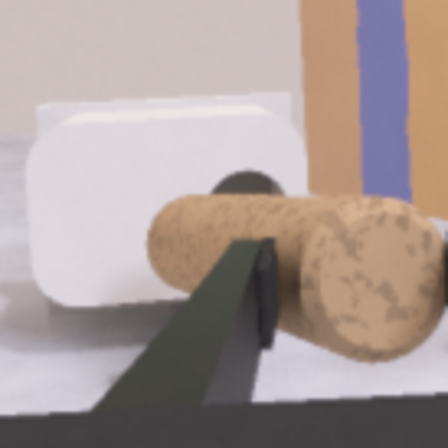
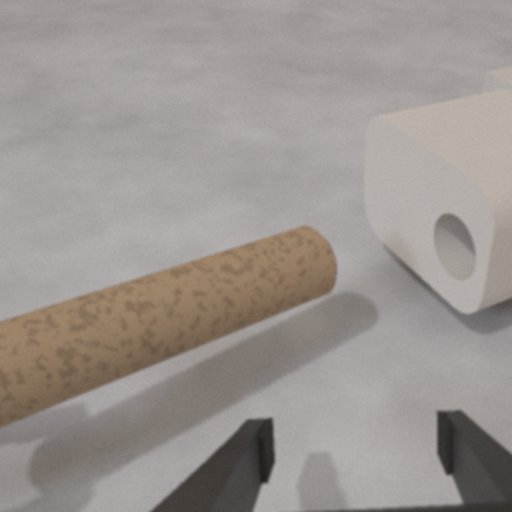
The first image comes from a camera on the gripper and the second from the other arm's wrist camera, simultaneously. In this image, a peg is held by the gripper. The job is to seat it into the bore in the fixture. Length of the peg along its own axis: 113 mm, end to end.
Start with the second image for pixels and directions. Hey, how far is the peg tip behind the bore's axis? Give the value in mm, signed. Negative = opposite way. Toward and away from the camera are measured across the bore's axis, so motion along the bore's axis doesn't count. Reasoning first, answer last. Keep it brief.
Tip at (318, 259), bore at (453, 247)
Gap along the axis ≈ 40.0 mm
Pushed straight in, it lands at (426, 225)
Its miss has a component of 19.9 px away from the viewer
Scale that way ≈ 1.69 px/mm
Offset = 19.9 / 1.69 = 11.8 mm
Answer: 11.8

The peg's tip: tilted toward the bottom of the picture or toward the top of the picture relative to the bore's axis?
Up

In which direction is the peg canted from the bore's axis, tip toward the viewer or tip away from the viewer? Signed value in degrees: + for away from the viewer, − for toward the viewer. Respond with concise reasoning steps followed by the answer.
If it were straight, the peg would be seen about 68° from end-on
It's seen about 56° from end-on
Its back end leans 68 - 56 = 12° toward the viewer, so its tip points away from the viewer
Answer: 12

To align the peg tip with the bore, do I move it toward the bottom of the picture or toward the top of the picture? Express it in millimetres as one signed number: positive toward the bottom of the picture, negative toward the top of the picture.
9.3
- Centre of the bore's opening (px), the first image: (247, 211)
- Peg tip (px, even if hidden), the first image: (193, 242)
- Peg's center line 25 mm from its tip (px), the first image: (220, 248)
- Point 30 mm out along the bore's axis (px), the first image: (257, 229)
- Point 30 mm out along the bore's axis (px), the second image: (372, 274)
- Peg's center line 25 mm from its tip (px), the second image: (248, 284)
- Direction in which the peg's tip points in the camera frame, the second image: [0.71, -0.36, 0.60]
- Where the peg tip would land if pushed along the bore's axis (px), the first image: (189, 217)

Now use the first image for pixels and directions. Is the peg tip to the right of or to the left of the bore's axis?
Left

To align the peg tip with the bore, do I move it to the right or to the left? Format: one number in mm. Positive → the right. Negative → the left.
15.0

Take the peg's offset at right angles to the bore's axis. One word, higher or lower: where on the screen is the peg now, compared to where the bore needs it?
lower

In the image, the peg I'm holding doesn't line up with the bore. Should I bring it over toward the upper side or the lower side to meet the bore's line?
upper
